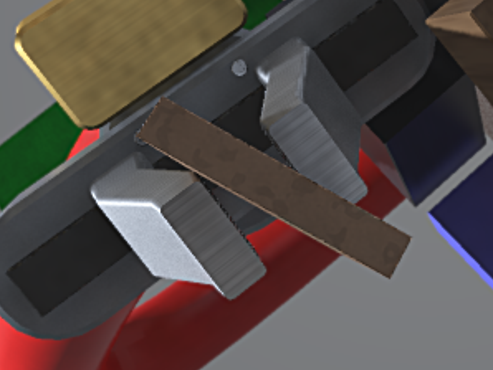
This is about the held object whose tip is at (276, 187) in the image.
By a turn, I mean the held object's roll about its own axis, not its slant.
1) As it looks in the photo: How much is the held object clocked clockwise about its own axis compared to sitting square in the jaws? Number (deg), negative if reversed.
-23
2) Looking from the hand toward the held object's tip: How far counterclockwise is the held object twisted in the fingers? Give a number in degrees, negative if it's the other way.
-23
